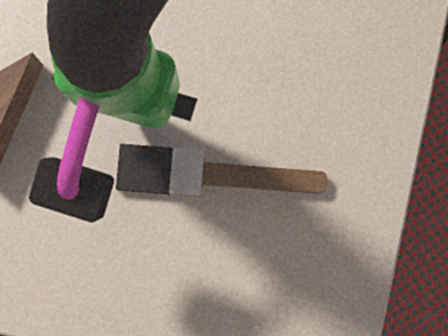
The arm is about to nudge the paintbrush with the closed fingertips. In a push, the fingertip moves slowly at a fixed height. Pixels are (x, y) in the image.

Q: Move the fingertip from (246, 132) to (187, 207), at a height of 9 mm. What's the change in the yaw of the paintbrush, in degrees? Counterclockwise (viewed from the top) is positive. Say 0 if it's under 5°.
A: -25
